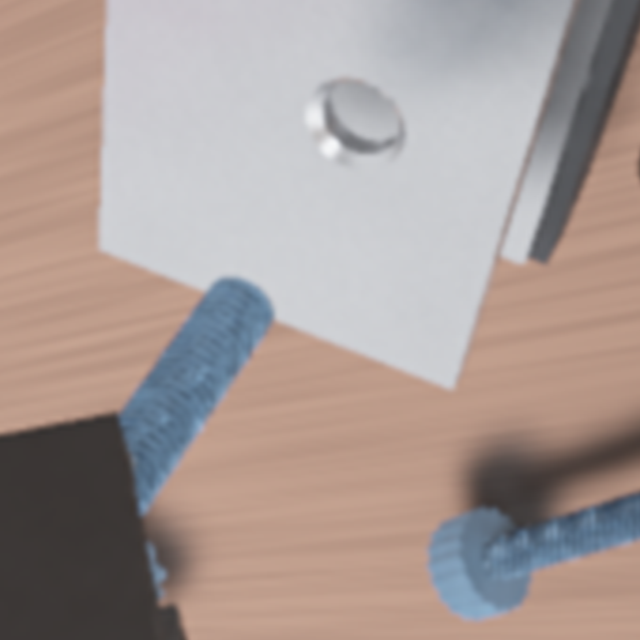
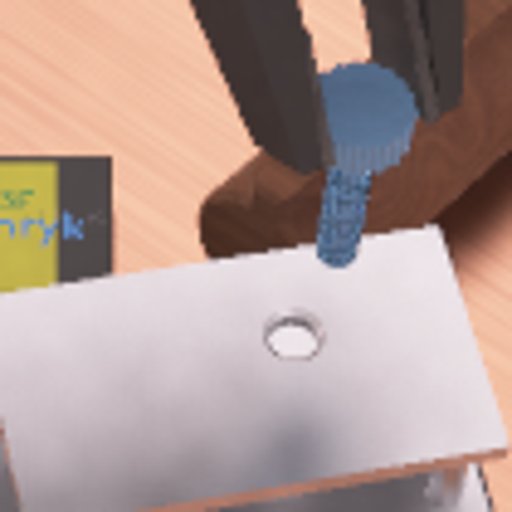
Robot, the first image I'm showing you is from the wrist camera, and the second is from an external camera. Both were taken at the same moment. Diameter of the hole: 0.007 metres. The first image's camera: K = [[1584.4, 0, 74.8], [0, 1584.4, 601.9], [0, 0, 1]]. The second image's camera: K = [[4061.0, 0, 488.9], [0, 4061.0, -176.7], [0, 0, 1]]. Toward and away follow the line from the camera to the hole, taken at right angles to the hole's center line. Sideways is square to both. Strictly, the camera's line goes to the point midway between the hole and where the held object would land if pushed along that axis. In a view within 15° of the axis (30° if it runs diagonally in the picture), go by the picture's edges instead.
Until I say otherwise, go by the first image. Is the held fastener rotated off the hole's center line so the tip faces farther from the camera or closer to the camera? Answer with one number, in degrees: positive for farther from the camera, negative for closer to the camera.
0.0
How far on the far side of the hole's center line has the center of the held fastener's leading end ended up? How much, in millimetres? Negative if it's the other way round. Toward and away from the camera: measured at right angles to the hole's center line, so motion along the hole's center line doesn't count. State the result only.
3.9
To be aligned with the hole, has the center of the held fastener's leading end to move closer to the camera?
Yes
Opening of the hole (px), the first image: (355, 125)
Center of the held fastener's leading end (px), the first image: (242, 304)
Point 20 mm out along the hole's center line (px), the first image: (251, 273)
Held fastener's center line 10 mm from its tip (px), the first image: (184, 386)
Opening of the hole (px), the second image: (294, 333)
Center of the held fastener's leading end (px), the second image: (336, 251)
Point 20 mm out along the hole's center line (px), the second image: (307, 250)
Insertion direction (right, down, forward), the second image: [-0.13, 0.66, 0.74]
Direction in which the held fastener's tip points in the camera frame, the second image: [-0.13, 0.66, 0.74]
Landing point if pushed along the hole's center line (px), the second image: (322, 332)
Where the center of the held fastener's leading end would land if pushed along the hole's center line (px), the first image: (342, 160)
